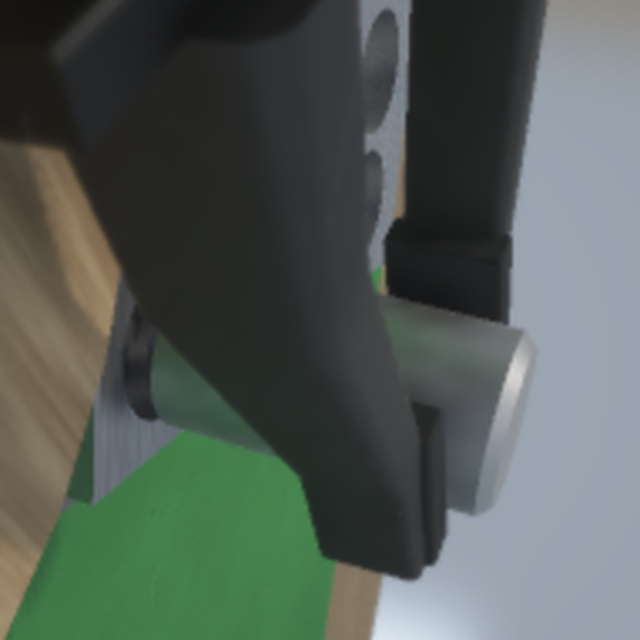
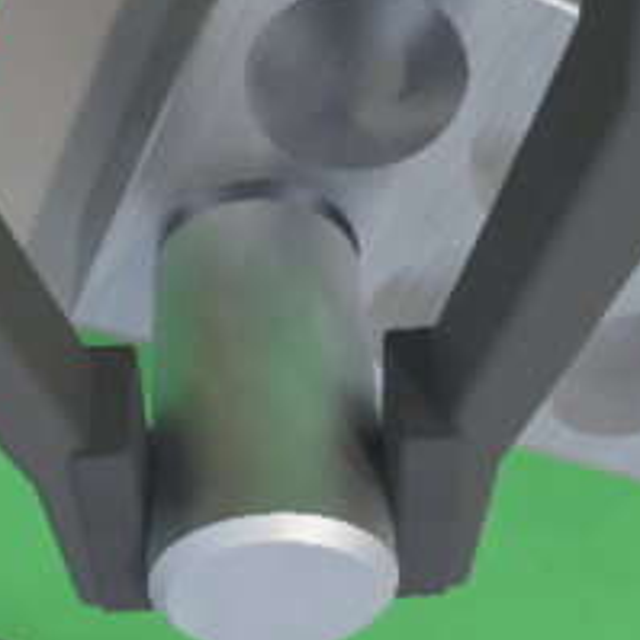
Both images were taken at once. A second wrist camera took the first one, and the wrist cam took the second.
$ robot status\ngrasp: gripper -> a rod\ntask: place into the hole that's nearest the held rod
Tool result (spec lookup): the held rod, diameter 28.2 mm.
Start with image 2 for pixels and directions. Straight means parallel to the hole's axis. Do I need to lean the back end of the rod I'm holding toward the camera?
Yes.
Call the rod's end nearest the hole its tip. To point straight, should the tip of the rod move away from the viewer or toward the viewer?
away
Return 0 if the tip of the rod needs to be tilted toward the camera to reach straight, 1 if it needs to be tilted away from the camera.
1
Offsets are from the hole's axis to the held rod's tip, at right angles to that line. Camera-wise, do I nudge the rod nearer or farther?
farther
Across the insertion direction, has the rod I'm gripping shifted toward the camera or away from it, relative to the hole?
It has shifted toward the camera.
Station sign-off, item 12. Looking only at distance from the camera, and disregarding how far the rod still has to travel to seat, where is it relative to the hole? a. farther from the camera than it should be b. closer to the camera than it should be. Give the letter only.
b
